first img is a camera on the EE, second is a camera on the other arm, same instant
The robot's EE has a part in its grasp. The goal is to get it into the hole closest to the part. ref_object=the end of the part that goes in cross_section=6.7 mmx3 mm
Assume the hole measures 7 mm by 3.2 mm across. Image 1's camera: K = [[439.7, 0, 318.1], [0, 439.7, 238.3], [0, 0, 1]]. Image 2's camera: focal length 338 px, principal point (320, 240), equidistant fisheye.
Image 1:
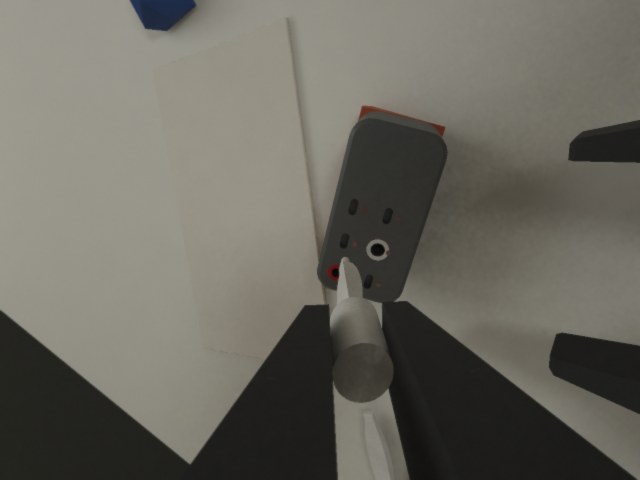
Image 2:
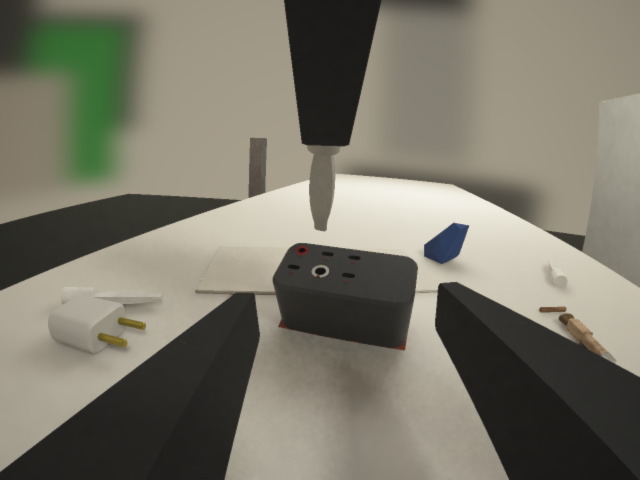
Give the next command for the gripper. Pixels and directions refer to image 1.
Tilt the part's back end 8 deg left and 9 deg away from the camera, pivoting on its tip. Shift the part 2.7 mm left and 1.8 mm toward the camera. Then push it straight in.
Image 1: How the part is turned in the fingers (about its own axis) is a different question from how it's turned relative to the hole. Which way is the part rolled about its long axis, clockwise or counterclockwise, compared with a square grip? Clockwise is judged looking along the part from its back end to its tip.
Clockwise
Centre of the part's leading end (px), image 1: (344, 265)
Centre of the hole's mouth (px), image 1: (344, 240)
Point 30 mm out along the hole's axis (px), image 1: (334, 270)
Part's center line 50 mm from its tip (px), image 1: (354, 322)
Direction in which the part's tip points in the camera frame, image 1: [0.00, -0.25, 0.97]
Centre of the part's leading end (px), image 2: (320, 228)
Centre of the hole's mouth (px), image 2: (327, 254)
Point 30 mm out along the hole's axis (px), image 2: (324, 208)
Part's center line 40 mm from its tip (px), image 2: (322, 165)
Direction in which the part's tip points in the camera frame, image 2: [-0.03, 0.66, 0.75]
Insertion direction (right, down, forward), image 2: [0.07, 0.78, 0.62]
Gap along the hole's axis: 19.1 mm
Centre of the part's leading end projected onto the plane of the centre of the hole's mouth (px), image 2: (323, 256)
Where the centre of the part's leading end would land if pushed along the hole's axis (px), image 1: (349, 246)
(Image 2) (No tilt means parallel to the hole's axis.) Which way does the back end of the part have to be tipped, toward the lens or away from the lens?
Away from the lens
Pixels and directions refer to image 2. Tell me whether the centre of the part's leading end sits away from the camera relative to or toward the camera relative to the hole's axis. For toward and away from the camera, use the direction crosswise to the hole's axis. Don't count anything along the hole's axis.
Toward
